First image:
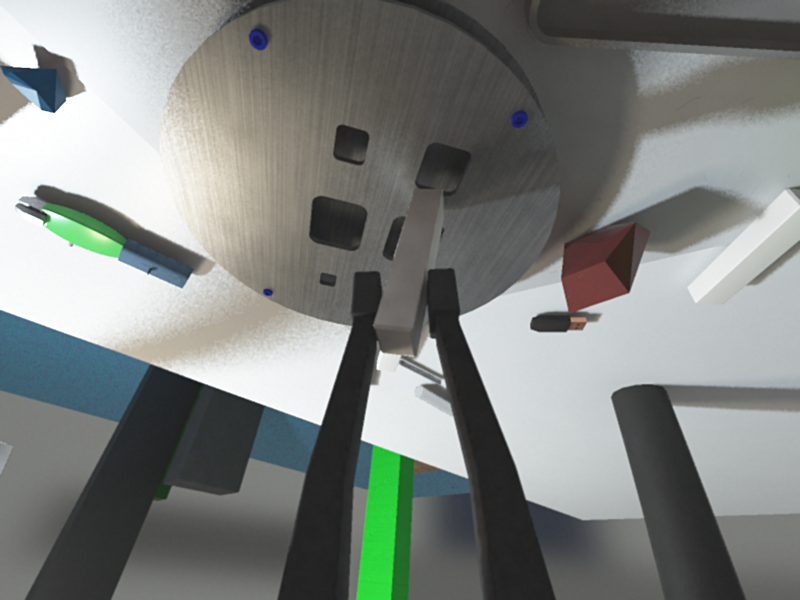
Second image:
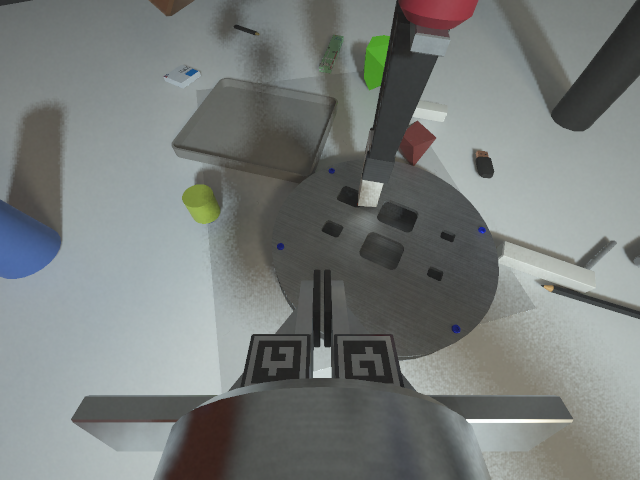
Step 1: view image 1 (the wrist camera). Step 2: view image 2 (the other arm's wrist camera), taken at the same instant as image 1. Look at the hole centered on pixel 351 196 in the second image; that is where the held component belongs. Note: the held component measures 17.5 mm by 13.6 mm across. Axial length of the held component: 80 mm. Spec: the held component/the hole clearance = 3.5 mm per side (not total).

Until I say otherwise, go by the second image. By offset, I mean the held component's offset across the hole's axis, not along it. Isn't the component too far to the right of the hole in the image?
Yes

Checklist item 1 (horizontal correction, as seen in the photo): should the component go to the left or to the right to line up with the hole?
Left

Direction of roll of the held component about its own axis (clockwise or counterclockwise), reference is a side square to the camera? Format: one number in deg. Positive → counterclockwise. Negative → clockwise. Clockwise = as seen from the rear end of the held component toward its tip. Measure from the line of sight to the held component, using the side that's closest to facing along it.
+9

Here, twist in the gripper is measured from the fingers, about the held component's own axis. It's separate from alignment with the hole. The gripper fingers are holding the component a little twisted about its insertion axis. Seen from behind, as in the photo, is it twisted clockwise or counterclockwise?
Counterclockwise

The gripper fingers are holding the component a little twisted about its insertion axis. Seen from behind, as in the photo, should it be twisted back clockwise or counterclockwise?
Clockwise

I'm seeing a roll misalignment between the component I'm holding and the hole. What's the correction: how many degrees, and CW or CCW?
22° CW

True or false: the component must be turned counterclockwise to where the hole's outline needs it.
False

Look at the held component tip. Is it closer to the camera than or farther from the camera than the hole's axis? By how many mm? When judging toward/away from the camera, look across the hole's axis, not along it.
closer, 4.2 mm

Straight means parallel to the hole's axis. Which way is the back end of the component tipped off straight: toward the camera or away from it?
The back end is tipped toward the camera.

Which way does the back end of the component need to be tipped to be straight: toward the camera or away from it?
The back end needs to be tipped away from the camera.
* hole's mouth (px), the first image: (442, 171)
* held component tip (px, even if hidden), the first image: (429, 203)
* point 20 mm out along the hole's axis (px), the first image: (442, 198)
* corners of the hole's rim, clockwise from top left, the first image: (429, 140), (474, 153), (453, 197), (412, 187)
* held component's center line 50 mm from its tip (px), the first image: (410, 280)
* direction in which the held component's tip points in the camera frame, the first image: [0.21, -0.76, 0.62]
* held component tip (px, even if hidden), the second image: (367, 200)
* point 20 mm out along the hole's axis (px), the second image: (354, 182)
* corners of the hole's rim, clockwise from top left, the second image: (344, 184), (367, 194), (358, 209), (335, 199)
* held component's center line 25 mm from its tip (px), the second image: (370, 185)
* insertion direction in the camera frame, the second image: [-0.03, 0.50, 0.87]
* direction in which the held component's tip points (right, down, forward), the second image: [0.02, 0.39, 0.92]
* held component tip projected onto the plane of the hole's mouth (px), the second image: (366, 203)
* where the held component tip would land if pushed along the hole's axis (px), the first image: (429, 198)

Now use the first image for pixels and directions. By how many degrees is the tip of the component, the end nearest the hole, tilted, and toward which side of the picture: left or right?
7° to the right

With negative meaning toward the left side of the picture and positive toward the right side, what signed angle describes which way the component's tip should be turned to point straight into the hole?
-7°

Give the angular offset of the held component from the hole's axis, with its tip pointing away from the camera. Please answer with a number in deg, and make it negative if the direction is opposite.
+2

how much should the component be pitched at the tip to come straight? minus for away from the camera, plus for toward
+2°
